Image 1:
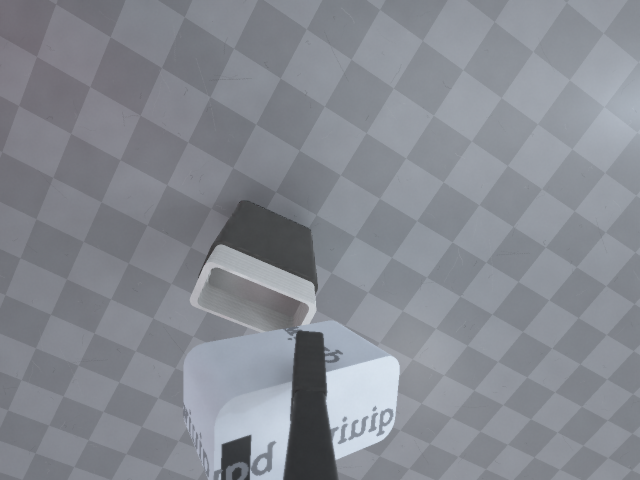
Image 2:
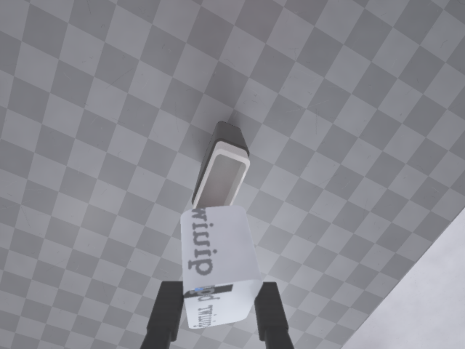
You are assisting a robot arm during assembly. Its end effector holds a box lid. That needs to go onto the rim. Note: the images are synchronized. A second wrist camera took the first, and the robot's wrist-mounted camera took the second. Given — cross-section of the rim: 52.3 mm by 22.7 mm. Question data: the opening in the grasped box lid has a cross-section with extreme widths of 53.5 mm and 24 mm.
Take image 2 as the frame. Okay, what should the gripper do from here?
Tilt the box lid's tail end 10° left and 28° closer to the camera, pivoting on its leading end. Turn it 20° clockwise, as seen from its tail end. Shift the box lid 2.5 mm right and 10.1 mm closer to the camera. Then slide it straight on.
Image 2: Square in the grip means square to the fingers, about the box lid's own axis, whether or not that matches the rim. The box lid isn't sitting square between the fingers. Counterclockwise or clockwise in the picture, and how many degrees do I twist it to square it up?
Counterclockwise, 2°
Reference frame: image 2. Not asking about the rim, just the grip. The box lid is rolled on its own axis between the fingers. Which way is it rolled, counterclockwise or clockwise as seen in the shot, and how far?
Clockwise, 2°
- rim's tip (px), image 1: (254, 305)
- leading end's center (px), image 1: (270, 369)
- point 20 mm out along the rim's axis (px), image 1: (248, 329)
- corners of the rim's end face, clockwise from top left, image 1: (206, 259), (319, 306), (297, 346), (187, 304)
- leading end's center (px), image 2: (212, 240)
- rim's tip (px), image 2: (219, 191)
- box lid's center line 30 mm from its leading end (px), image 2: (220, 304)
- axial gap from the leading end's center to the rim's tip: 39.2 mm
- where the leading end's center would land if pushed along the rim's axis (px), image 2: (214, 205)
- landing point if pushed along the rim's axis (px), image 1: (276, 312)
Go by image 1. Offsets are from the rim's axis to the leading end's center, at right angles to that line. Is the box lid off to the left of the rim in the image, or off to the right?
It's off to the right.
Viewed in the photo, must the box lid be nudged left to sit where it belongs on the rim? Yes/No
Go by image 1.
Yes
